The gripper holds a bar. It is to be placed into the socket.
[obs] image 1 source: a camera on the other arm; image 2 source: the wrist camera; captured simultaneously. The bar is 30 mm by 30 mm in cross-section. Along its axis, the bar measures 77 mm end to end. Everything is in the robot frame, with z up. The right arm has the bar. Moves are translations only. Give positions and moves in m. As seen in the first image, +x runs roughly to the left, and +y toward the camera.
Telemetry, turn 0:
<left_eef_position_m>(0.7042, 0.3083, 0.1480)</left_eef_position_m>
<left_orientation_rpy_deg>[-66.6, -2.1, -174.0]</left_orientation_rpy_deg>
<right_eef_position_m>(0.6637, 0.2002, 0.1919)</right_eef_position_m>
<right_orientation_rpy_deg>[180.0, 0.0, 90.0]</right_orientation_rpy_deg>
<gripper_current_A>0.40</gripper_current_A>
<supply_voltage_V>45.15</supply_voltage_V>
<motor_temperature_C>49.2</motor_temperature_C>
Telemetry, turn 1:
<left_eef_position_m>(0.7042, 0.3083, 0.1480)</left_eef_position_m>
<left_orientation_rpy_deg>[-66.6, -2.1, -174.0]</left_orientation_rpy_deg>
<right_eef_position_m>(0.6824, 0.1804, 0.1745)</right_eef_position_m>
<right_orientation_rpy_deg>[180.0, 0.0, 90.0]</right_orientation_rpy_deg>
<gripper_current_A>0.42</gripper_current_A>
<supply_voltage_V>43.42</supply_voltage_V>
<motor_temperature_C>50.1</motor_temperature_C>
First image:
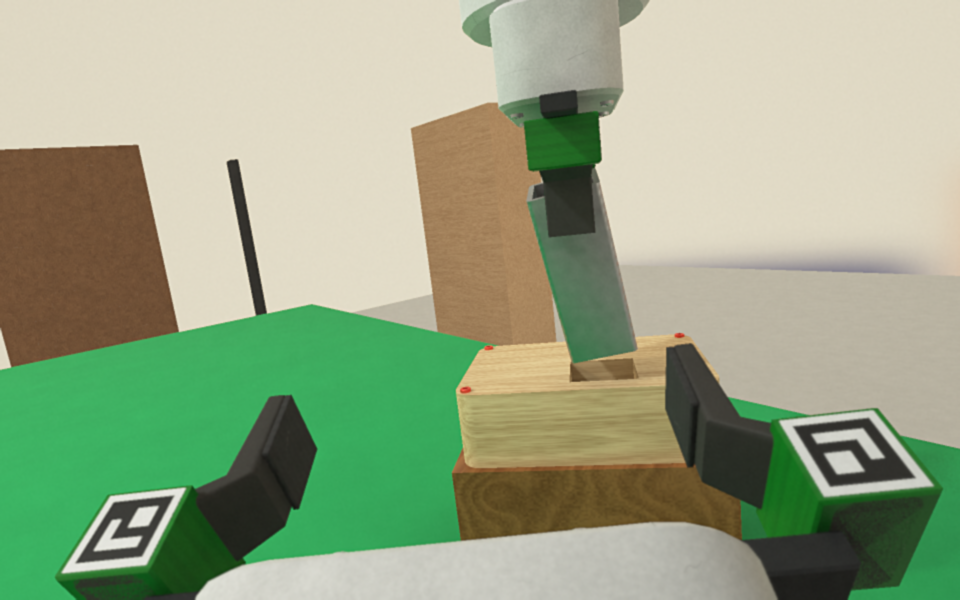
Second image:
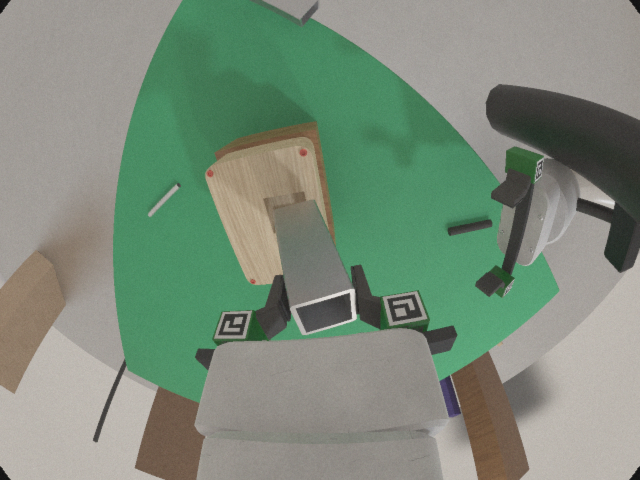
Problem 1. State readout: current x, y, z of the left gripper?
(0.7042, 0.3083, 0.1480)
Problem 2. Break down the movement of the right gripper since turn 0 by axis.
(0.0187, -0.0198, -0.0174)
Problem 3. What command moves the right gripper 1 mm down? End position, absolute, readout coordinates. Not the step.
(0.6824, 0.1804, 0.1735)
